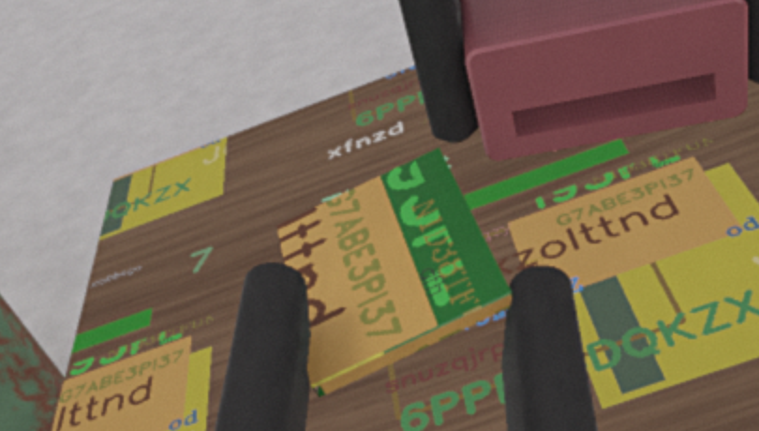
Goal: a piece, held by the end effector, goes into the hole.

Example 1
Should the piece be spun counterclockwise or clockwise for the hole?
Clockwise
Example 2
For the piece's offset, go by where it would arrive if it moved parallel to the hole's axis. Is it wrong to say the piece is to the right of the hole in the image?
Yes
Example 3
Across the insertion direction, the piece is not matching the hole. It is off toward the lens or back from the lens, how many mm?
Back from the lens, 5.3 mm.
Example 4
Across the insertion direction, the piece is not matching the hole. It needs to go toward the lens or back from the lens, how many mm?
Toward the lens, 5.3 mm.
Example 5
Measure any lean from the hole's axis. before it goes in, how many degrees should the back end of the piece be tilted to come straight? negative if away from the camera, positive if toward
-5°
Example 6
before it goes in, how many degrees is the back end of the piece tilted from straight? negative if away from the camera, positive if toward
+5°
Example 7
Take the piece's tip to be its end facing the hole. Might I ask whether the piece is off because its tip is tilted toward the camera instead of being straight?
No
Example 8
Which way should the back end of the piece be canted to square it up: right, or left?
It should be canted left.
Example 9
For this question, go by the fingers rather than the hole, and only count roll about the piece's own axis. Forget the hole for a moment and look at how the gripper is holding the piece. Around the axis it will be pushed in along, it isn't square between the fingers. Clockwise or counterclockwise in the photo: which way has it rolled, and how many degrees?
counterclockwise, 23 degrees
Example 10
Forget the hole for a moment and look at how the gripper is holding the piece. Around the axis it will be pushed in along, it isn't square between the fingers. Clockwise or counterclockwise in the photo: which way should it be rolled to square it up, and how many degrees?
clockwise, 23 degrees
